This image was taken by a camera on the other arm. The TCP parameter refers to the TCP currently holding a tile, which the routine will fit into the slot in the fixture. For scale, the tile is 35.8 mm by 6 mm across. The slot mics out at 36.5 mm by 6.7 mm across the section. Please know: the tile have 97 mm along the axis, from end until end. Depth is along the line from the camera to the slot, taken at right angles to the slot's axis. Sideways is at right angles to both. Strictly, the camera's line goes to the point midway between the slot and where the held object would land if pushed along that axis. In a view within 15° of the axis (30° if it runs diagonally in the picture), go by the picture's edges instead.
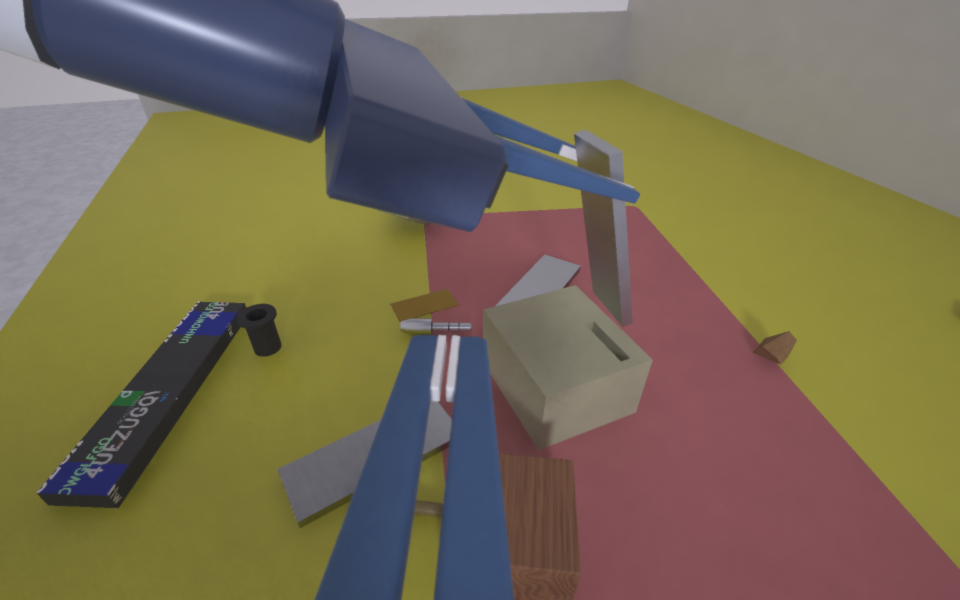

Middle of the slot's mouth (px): x=606, y=340
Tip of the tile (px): x=611, y=307
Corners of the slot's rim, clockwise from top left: x=584, y=323, x=593, y=321, x=630, y=358, x=620, y=361
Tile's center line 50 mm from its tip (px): x=604, y=231
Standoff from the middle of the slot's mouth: 26 mm
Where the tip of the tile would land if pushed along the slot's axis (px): x=604, y=341
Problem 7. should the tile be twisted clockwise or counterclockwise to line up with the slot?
counterclockwise
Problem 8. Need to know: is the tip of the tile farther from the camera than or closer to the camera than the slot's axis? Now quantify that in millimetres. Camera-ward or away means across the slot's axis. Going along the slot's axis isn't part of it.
Closer, 1 mm
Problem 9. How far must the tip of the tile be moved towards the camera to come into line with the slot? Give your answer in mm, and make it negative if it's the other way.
-1
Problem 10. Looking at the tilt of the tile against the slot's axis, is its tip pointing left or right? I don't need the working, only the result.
Right
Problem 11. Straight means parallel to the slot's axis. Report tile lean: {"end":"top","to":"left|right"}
{"end":"top","to":"left"}
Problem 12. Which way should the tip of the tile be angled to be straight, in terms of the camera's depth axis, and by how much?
Toward the camera, 5°
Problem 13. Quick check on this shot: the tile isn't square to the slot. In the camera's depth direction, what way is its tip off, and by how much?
Away from the camera, 5°
